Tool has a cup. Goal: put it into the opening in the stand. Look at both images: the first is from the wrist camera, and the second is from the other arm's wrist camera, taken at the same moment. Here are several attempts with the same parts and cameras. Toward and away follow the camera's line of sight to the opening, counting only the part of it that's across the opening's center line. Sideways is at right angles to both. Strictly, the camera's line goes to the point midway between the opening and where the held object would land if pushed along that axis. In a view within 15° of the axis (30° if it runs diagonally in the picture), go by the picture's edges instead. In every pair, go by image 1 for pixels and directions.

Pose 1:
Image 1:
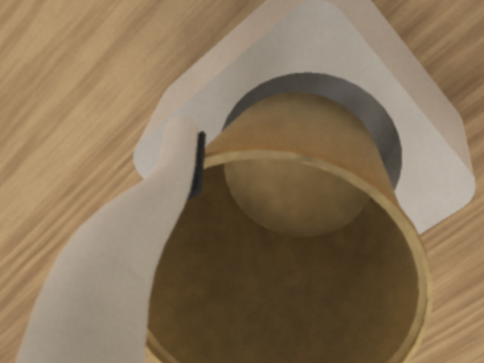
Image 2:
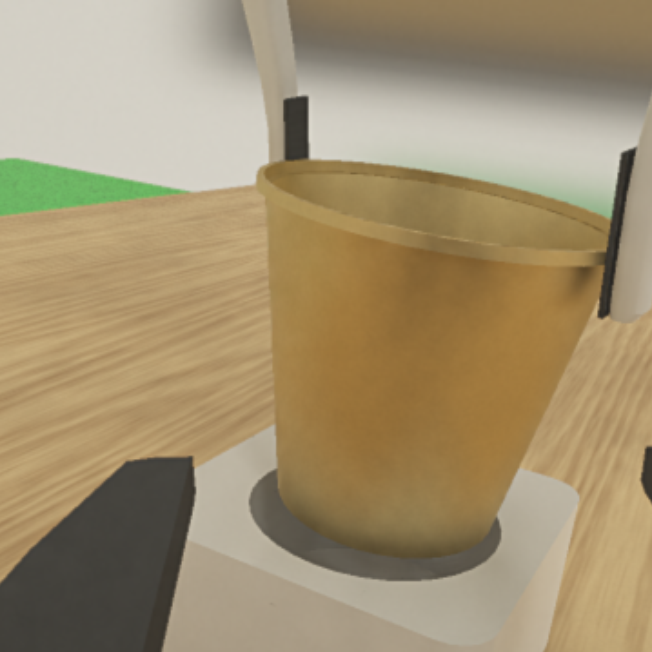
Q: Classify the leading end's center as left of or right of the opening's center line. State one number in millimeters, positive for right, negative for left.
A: -2.1
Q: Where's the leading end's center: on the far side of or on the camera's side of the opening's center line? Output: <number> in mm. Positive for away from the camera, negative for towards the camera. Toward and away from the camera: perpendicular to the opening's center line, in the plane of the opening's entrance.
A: 1.6
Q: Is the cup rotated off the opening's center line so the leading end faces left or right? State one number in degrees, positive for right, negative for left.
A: 1.6
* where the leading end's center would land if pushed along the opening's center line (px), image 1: (300, 165)
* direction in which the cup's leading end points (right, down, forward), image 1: [0.10, -0.57, 0.81]

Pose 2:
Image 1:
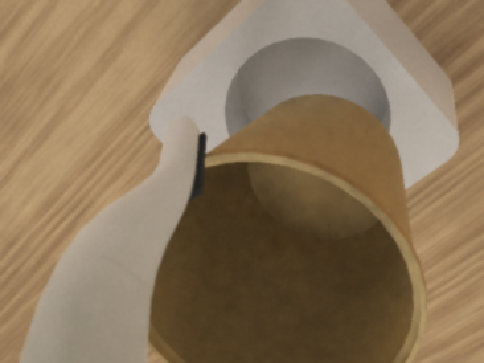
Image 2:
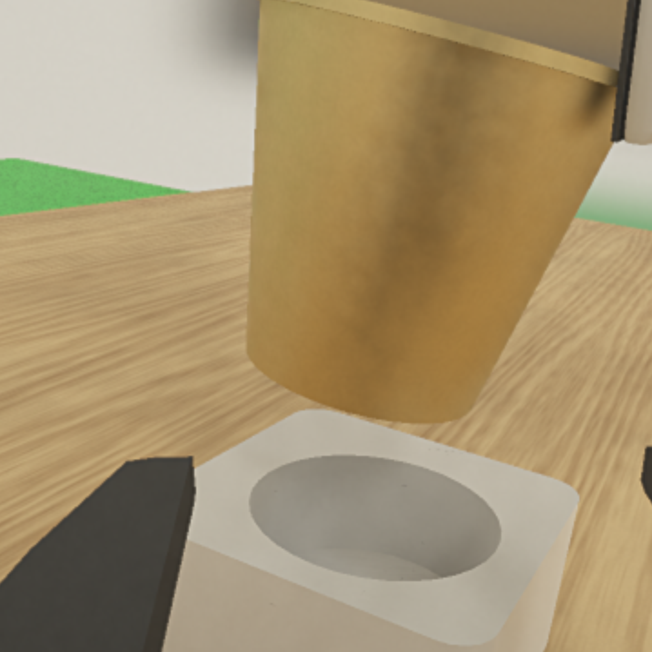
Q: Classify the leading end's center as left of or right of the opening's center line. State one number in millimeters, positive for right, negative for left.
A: 6.3
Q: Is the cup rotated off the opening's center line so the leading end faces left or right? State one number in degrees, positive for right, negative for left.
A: 7.0
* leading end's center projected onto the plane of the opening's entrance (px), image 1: (329, 122)
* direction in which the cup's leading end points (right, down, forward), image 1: [0.21, -0.57, 0.79]

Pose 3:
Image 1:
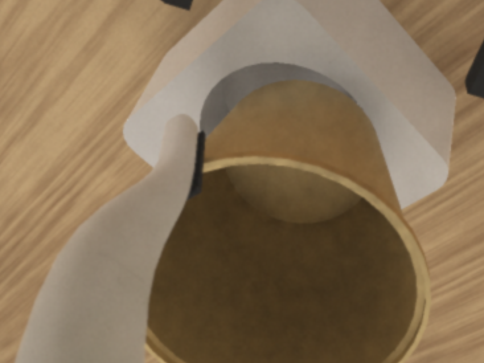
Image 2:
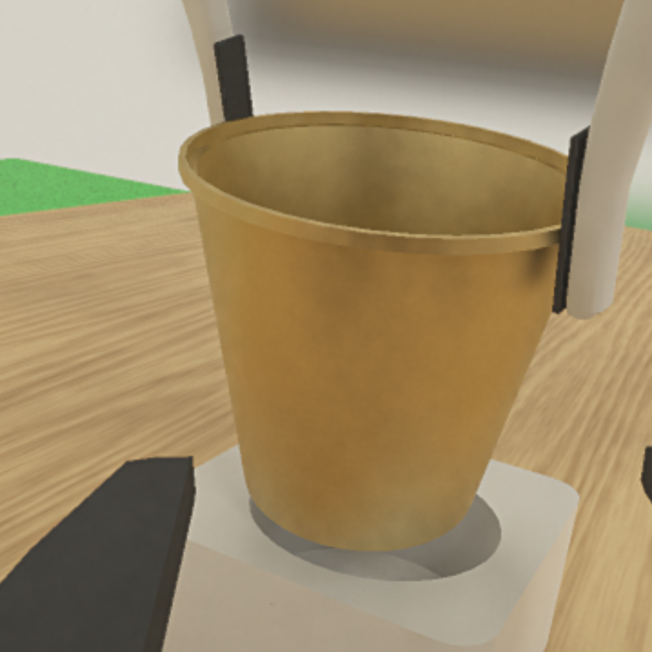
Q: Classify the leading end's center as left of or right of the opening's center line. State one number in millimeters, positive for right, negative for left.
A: 4.4
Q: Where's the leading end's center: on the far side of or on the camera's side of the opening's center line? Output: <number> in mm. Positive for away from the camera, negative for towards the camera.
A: -4.5
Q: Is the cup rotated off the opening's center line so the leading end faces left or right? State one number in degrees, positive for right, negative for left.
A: -2.6
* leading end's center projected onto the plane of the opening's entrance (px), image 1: (306, 135)
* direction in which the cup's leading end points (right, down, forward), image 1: [0.10, -0.63, 0.77]

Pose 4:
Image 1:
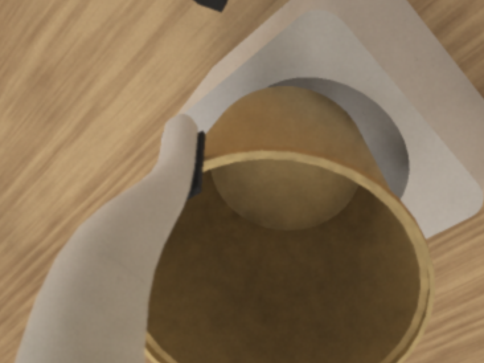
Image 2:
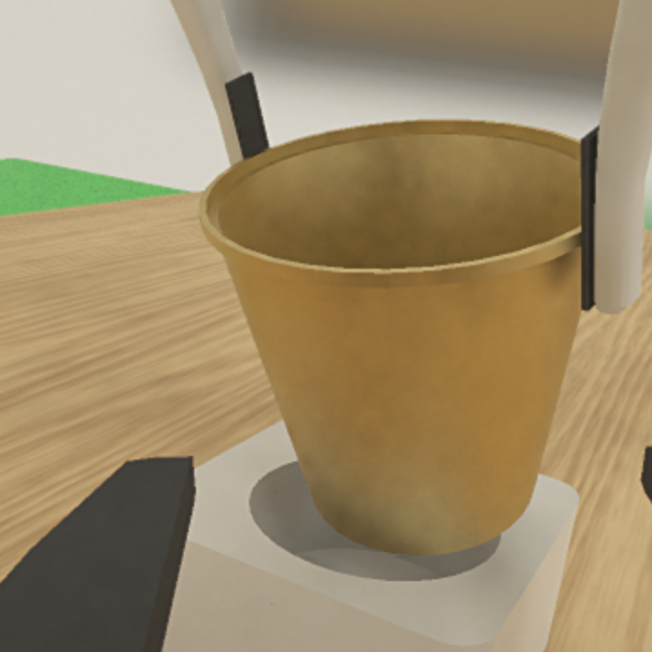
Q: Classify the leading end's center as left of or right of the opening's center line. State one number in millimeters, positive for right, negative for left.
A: -7.3
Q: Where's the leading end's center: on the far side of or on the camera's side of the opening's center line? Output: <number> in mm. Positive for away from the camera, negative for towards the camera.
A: -0.3
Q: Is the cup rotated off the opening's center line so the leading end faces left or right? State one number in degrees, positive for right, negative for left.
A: -10.6
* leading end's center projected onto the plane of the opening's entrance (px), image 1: (295, 145)
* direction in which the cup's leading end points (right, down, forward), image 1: [0.03, -0.60, 0.80]

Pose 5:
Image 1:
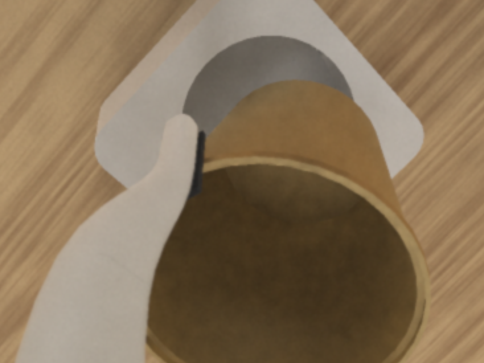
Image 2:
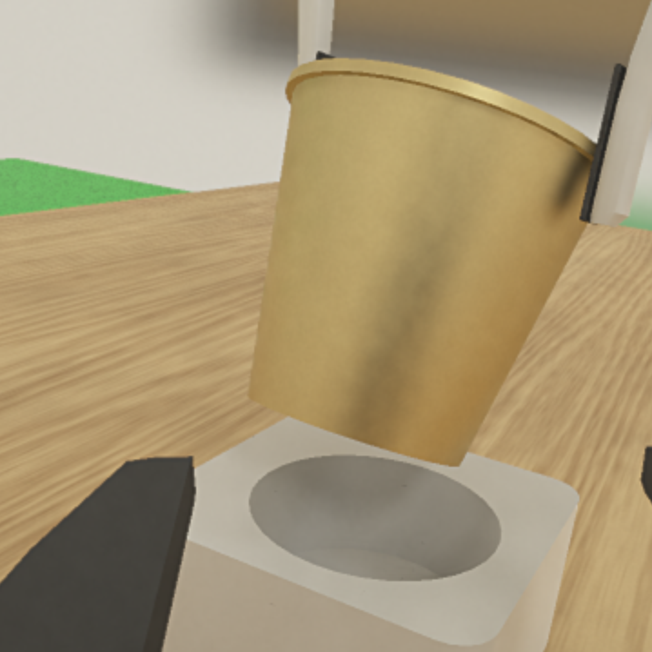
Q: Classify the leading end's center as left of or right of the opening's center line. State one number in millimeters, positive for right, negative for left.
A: 4.8
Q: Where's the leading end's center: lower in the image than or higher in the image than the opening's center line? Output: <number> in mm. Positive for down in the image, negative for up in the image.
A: 3.8
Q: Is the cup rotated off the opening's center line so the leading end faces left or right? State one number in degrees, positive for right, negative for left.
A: 16.9
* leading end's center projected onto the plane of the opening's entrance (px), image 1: (288, 141)
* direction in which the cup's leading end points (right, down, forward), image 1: [0.10, -0.63, 0.77]
